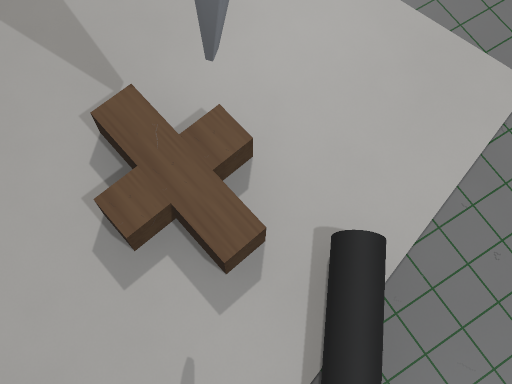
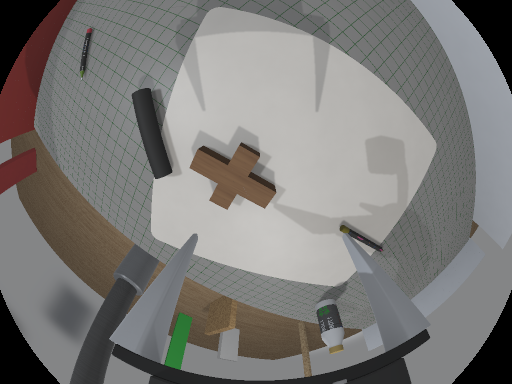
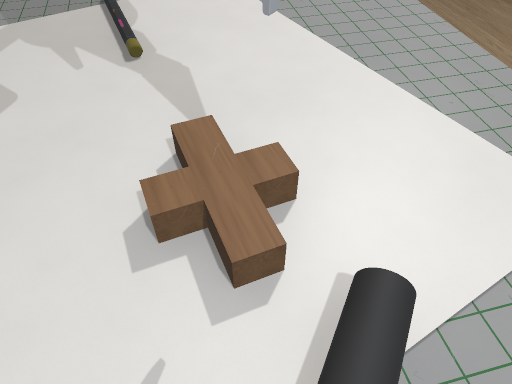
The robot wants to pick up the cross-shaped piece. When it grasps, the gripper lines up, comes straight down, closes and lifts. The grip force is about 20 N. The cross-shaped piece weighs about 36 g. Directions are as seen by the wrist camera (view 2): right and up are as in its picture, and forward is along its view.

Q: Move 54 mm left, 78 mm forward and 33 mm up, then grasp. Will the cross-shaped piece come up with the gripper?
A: No

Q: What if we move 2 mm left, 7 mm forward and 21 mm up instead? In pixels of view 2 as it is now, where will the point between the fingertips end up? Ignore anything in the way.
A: (268, 206)

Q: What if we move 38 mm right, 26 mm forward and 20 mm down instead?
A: (313, 250)

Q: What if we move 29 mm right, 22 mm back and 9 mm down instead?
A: (325, 260)

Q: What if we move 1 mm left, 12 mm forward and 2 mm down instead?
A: (269, 236)

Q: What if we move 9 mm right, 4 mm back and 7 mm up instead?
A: (288, 229)

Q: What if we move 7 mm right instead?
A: (283, 238)

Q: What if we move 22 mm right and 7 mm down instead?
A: (304, 246)

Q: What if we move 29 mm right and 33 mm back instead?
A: (334, 252)
